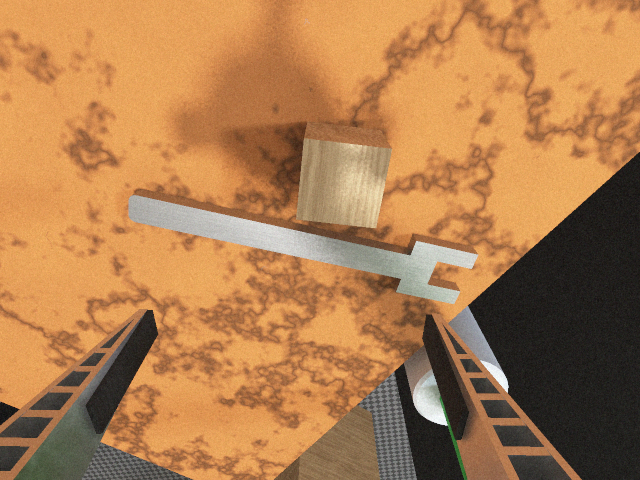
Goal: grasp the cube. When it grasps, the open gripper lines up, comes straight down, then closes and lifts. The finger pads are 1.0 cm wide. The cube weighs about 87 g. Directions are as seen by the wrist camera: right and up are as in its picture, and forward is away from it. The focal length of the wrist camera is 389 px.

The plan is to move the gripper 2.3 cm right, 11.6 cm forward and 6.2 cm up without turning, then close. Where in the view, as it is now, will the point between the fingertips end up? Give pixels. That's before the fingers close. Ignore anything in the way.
(340, 184)

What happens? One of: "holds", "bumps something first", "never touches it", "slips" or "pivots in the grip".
holds

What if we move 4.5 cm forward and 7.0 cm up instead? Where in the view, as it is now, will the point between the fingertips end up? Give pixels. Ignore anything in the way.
(297, 145)

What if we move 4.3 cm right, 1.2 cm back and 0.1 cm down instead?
(430, 335)

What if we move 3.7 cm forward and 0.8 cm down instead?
(296, 323)

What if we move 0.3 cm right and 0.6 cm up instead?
(299, 306)

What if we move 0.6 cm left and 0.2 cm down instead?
(272, 329)

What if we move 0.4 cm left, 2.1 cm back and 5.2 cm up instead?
(267, 151)

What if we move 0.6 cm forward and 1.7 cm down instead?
(291, 370)

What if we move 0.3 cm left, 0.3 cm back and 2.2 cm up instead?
(278, 257)
